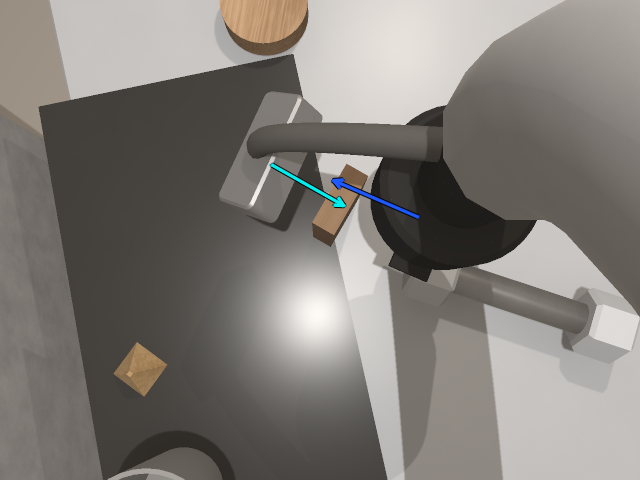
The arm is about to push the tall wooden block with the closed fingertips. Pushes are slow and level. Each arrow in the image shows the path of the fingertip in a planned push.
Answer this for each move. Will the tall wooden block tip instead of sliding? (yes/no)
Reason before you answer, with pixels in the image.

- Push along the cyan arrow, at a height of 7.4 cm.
Center of mass: [337, 209]
Path: [272, 165] to [343, 205]
The push is 7.4 cm up, and the edge of the base is 0.8 cm past the center of mass.
Tipping takes table friction over about 0.1, and most tables have more.
Answer: yes
